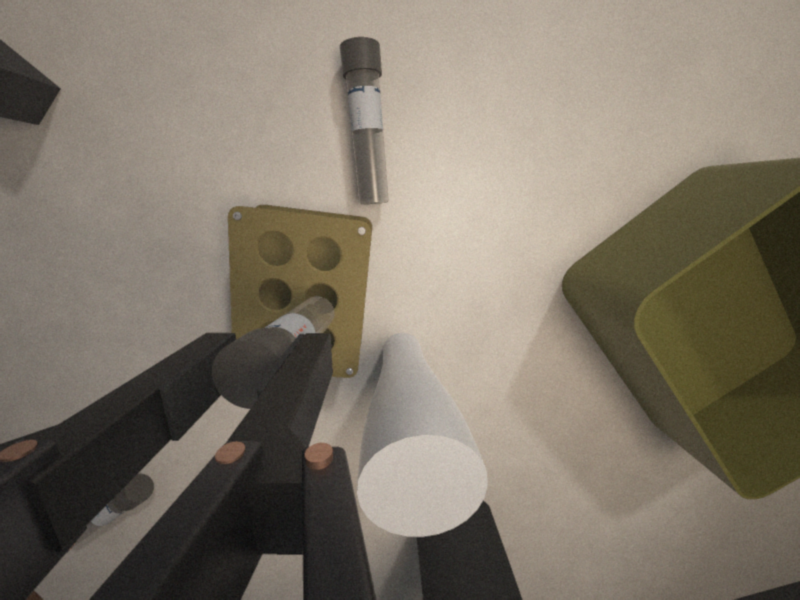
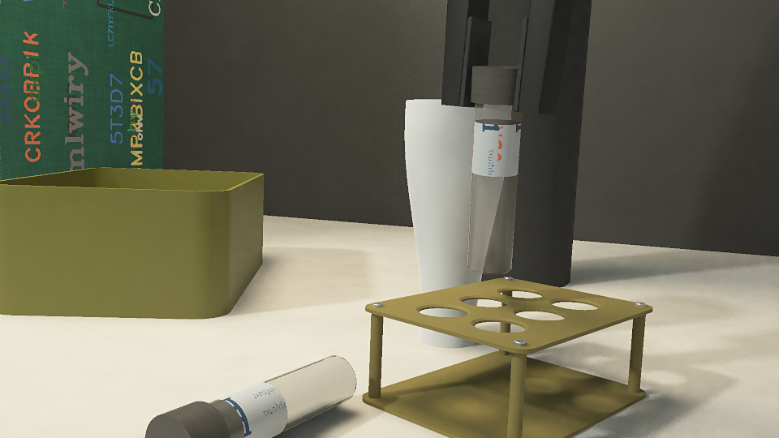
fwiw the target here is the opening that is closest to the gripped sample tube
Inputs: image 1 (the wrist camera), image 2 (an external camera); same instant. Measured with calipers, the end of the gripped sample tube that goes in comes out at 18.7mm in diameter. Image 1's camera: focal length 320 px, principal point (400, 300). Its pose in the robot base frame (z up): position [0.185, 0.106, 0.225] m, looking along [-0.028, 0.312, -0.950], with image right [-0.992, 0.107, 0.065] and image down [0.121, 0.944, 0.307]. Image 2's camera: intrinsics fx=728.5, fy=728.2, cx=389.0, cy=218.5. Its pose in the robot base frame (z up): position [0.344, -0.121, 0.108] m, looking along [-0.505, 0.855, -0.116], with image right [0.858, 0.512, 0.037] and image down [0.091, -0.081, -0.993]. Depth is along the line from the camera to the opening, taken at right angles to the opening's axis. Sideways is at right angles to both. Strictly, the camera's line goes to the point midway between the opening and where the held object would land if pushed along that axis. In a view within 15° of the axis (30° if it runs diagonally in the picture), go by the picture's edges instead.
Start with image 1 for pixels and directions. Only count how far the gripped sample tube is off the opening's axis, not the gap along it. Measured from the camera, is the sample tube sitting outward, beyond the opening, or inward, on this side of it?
Outward
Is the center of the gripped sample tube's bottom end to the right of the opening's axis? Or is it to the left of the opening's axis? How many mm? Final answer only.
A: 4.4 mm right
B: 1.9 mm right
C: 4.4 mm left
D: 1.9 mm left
B
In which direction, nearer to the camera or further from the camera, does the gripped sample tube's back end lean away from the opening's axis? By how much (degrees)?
nearer, 4 deg
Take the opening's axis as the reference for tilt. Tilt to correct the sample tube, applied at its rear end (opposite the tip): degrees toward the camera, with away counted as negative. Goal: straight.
-4°
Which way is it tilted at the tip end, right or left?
right
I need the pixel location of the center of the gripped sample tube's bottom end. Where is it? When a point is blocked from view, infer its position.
(318, 312)
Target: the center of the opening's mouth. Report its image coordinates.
(321, 299)
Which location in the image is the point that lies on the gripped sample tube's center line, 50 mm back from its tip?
(287, 340)
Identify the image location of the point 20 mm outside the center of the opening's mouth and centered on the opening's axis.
(315, 311)
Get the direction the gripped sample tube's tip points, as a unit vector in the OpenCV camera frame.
[0.00, -0.19, 0.98]
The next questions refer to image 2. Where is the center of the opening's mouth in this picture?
(484, 300)
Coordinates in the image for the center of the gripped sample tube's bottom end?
(489, 268)
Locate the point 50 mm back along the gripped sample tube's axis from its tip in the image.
(496, 152)
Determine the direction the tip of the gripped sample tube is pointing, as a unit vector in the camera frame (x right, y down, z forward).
[-0.02, 0.97, 0.25]
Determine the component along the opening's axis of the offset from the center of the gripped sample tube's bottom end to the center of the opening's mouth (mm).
13.5 mm
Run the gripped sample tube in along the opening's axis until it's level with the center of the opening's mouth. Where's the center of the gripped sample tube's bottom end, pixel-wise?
(487, 299)
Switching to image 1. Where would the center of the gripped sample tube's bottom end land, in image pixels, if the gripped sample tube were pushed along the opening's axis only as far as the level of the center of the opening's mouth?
(322, 304)
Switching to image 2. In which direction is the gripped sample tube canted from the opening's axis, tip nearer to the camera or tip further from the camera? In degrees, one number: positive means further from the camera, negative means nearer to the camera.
8
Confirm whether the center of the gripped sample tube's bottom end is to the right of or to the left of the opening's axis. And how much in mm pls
right, 1.2 mm
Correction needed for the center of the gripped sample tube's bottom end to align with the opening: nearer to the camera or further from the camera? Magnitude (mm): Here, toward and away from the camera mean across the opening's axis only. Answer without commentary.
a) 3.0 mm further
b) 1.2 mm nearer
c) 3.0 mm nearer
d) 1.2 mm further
c
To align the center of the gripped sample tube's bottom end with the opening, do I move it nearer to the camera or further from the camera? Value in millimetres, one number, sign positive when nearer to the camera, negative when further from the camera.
3.0
